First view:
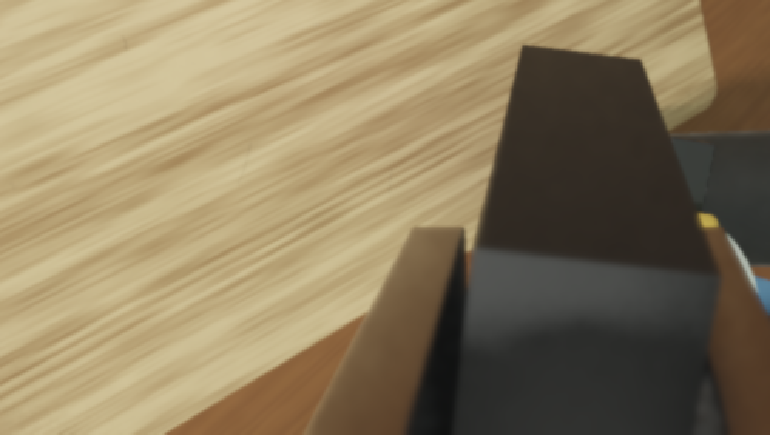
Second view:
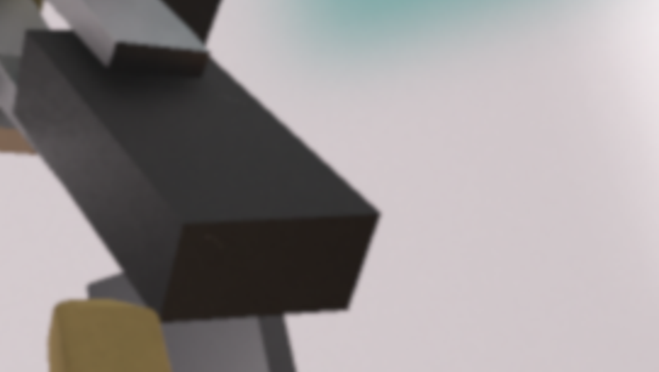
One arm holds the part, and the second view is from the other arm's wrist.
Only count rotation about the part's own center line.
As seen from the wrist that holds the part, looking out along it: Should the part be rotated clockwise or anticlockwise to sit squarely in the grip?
Anticlockwise
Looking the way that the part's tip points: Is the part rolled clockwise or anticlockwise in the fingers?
Clockwise
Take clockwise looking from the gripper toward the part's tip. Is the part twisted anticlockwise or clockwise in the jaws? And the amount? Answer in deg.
Clockwise, 7°
